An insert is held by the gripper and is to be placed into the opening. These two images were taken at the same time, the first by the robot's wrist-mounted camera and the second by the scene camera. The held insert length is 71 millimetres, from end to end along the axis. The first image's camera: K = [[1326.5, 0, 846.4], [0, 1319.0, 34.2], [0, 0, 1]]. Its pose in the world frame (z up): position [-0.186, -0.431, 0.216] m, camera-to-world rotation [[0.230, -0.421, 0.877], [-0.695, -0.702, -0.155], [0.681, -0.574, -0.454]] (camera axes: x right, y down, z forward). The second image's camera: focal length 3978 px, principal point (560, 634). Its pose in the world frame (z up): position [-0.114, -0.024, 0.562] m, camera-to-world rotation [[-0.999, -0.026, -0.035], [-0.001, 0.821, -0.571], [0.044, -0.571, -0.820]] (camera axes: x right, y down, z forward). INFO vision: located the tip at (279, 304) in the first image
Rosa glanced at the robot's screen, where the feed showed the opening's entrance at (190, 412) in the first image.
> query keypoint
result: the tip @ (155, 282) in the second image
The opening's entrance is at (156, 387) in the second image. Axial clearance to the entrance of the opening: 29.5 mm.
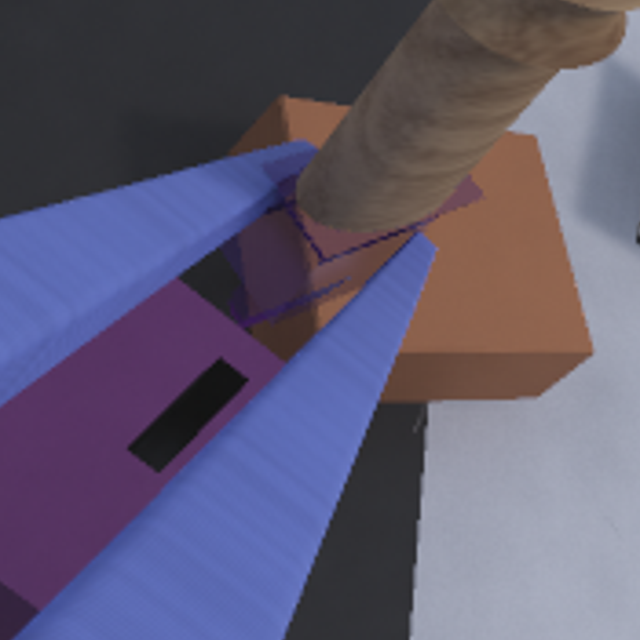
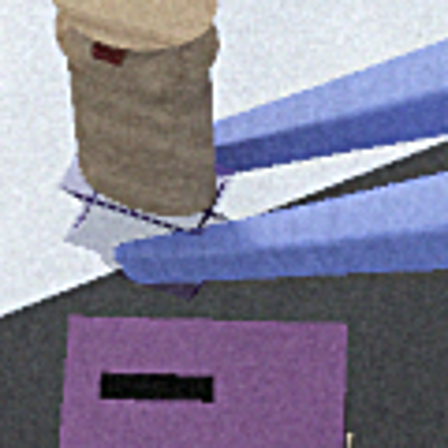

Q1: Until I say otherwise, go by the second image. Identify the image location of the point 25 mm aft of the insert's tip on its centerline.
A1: (148, 187)
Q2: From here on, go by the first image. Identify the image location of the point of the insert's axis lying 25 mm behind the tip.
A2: (371, 191)
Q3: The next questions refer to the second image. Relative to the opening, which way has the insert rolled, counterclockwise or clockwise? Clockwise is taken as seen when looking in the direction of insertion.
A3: Clockwise
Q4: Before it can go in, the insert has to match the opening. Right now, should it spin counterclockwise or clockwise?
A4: counterclockwise
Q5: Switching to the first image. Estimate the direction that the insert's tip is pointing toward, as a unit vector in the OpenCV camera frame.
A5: [-0.63, 0.62, 0.46]
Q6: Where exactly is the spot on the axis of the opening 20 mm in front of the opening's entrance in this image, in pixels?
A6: (252, 337)
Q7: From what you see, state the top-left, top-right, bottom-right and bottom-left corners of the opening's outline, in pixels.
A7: (125, 448), (219, 356), (249, 380), (159, 474)
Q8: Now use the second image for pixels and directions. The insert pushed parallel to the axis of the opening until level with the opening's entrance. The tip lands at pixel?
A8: (162, 387)
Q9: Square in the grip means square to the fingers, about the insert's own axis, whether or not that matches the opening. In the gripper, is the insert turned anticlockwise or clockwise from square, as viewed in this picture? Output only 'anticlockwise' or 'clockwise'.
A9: clockwise
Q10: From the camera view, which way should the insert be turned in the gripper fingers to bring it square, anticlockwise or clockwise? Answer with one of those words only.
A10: anticlockwise
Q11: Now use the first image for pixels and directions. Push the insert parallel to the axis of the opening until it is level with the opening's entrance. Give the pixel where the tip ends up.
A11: (186, 418)
